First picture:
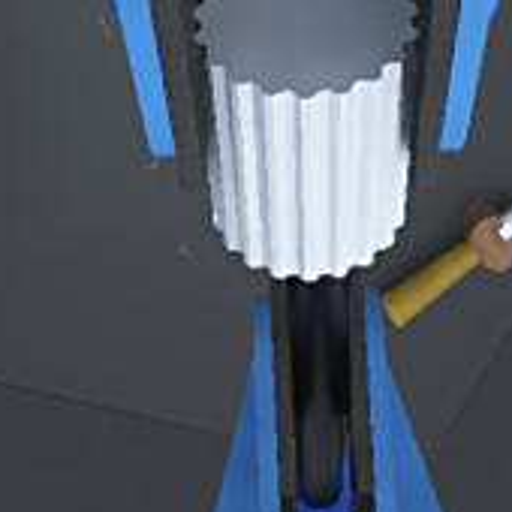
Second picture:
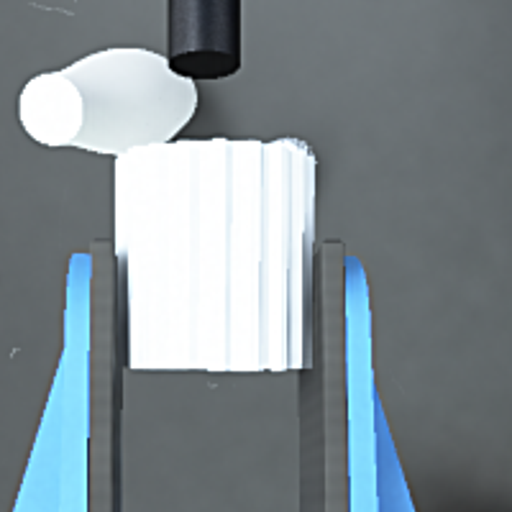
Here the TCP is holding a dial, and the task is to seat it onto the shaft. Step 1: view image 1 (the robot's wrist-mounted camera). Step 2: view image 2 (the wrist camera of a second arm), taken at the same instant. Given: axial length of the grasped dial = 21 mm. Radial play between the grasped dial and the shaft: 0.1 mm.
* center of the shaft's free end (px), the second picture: [204, 65]
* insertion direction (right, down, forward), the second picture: [0.00, -1.00, 0.09]
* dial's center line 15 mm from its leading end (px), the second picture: [214, 311]
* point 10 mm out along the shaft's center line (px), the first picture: [318, 193]
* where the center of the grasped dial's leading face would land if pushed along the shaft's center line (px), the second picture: [215, 57]

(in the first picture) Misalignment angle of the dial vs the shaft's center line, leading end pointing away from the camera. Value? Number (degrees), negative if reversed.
-7

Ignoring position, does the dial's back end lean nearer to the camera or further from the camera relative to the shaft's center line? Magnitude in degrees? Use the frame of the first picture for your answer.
7° further

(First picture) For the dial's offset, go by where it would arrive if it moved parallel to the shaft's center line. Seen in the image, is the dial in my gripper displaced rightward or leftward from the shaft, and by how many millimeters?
Leftward, 1 mm

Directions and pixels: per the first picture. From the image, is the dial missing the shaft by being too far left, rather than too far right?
Yes
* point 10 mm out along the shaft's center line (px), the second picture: [204, 160]
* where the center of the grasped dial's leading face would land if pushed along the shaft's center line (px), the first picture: [309, 271]
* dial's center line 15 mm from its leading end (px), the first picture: [306, 74]
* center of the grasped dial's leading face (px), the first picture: [308, 205]
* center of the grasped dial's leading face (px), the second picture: [215, 160]

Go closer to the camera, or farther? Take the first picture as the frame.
Farther.
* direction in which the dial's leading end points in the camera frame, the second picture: [0.01, -1.00, -0.04]
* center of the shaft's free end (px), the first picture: [318, 255]

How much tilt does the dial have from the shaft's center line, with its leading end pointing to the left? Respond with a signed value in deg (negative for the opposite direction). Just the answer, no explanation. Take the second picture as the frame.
0
